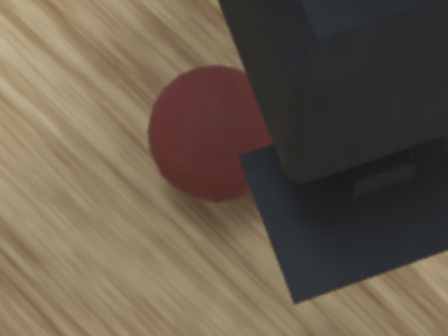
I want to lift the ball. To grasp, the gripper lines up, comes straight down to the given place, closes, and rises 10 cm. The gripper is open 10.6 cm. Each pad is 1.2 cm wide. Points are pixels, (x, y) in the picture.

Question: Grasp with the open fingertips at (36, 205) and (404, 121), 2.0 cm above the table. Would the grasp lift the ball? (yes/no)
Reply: yes
